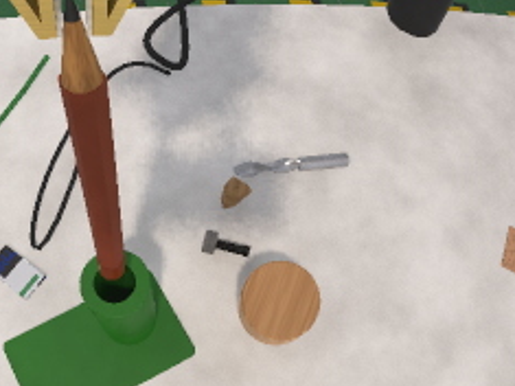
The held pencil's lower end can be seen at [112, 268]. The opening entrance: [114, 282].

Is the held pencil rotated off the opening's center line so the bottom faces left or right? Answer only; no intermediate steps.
Left

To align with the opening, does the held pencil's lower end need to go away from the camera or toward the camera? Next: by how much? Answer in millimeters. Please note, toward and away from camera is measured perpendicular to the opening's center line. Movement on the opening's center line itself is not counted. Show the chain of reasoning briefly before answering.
Bottom at [112, 268], opening at [114, 282]
Gap along the axis ≈ 12.0 mm
Pushed straight in, it lands at [115, 276]
Its miss has a component of 5.4 px away from the camera
Scale that way ≈ 2.22 px/mm
Offset = 5.4 / 2.22 = 2.4 mm
=> 2.4 mm toward

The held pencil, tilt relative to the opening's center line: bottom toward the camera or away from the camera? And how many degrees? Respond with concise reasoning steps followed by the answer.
If it were straight, the held pencil would be seen about 18° from end-on
It's seen about 20° from end-on
Its top leans 20 - 18 = 2° away from the camera, so its bottom points toward the camera
=> 2 degrees toward

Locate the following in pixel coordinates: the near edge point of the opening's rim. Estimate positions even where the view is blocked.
[122, 301]

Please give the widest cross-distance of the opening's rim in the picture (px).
43

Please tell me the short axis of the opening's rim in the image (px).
41

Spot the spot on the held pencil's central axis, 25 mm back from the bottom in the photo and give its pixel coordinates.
[108, 244]

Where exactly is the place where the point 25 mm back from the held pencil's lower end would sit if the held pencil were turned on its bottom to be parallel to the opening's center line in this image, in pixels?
[104, 248]
